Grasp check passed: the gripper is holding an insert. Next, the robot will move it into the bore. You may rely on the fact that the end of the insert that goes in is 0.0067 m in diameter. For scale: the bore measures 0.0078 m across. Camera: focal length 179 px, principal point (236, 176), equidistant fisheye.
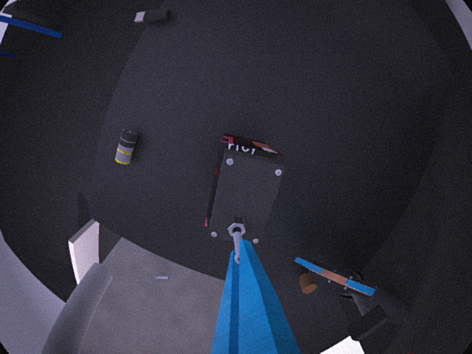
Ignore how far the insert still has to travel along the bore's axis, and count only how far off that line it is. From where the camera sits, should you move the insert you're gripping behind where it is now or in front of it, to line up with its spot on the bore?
In front
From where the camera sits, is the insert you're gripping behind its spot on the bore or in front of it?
Behind
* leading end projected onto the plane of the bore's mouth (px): (237, 233)
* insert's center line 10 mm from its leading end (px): (238, 241)
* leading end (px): (237, 235)
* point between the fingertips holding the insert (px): (240, 246)
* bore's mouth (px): (237, 230)
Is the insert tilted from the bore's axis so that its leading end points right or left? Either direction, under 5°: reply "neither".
neither
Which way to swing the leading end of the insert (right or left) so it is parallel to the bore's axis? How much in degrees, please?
right, 3°
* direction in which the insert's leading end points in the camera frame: [-0.08, -0.20, 0.98]
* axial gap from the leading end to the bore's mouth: 1.6 mm
